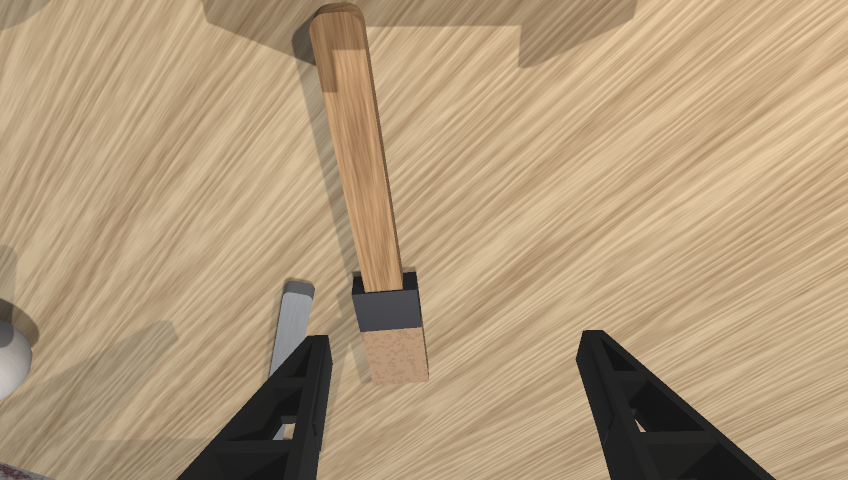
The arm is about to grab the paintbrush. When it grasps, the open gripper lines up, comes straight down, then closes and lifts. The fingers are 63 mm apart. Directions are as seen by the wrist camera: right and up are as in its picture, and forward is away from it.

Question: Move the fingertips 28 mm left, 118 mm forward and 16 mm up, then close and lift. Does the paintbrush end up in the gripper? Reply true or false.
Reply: true
